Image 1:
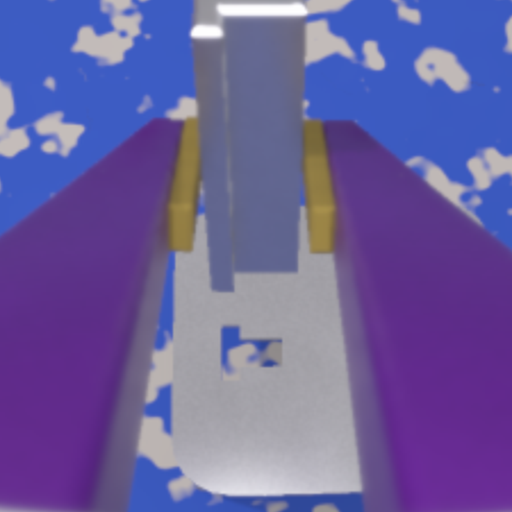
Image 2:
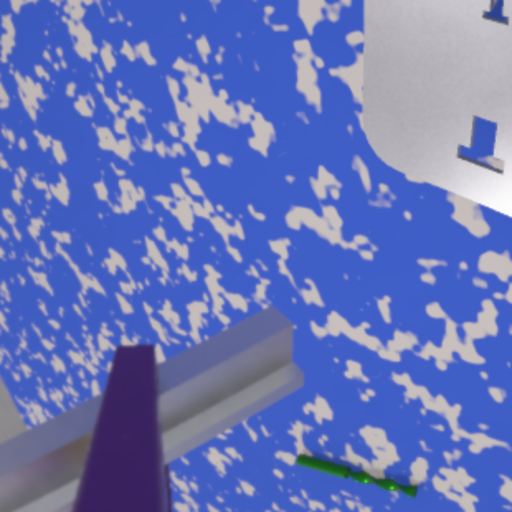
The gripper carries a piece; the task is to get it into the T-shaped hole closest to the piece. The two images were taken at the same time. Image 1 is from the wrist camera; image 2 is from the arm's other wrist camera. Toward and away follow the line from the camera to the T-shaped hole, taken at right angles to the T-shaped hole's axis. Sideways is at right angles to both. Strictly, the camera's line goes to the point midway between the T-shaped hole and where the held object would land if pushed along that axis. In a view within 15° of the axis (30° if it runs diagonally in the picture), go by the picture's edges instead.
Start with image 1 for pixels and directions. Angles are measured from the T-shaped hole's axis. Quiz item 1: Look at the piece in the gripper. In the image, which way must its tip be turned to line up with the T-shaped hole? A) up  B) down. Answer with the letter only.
A
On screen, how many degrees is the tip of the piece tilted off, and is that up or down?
13°, down
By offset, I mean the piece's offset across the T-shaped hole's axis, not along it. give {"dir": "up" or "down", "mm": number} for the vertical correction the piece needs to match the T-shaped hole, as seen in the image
{"dir": "up", "mm": 3.6}
